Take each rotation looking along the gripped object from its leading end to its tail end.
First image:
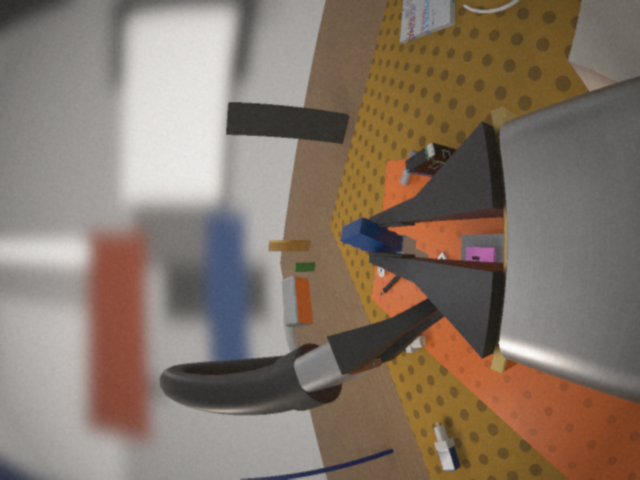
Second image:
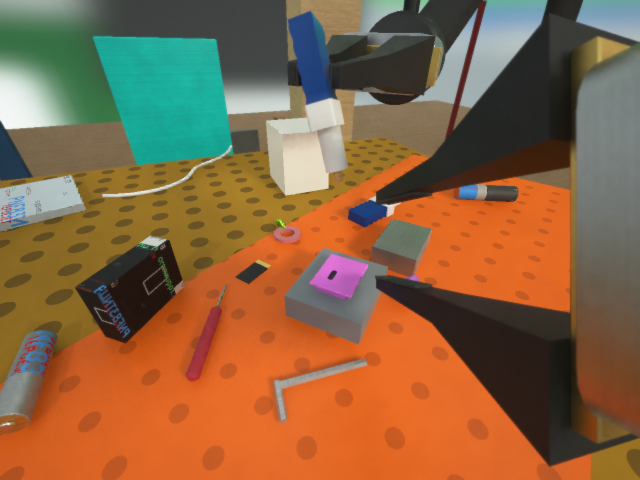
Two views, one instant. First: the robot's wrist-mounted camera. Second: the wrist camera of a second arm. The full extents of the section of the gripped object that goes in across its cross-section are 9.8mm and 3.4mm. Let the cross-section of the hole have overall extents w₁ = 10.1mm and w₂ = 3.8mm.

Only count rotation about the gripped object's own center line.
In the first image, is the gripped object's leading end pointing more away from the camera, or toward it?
Away

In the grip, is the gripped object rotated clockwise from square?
Yes
